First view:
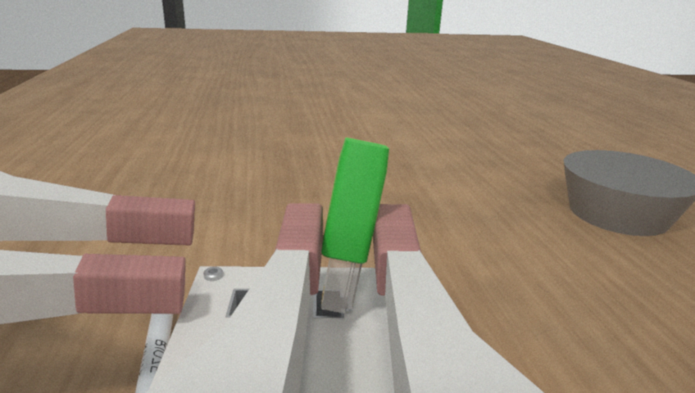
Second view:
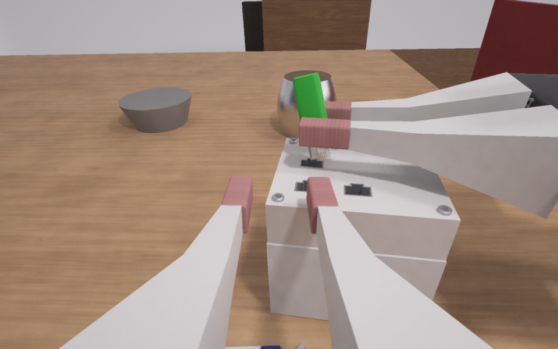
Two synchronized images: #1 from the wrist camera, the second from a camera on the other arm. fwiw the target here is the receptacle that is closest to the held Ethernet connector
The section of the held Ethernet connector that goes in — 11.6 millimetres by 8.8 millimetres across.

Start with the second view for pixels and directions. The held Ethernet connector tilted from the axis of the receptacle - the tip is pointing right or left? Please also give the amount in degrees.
right, 13.2°

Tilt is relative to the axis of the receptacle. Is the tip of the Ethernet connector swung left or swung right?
It's swung right.

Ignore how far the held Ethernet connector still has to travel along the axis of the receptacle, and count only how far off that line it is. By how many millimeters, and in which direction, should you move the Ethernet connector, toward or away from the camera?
1 mm toward the camera

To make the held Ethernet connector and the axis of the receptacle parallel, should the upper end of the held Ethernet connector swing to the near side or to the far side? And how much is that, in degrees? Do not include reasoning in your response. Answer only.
near side, 10.8°

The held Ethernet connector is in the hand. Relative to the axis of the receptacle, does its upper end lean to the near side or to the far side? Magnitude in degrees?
far side, 10.8°
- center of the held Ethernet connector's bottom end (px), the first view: x=333, y=303
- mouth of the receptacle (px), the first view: x=328, y=303
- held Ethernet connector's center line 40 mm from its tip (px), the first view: x=361, y=166
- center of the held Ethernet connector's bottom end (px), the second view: x=321, y=157
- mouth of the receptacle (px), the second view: x=311, y=163
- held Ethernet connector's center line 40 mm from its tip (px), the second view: x=307, y=88
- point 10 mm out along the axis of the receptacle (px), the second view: x=312, y=148
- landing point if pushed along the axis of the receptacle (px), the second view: x=320, y=163
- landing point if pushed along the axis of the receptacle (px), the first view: x=332, y=314

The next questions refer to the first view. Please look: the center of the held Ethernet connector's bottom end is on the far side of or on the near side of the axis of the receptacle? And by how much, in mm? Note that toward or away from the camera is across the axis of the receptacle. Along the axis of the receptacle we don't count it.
near side, 5 mm

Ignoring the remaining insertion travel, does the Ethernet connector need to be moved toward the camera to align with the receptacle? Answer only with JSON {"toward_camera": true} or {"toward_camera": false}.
{"toward_camera": false}

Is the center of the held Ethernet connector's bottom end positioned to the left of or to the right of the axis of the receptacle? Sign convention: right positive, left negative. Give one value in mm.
1

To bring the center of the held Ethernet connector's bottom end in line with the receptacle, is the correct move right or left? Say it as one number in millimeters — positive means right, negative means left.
-1
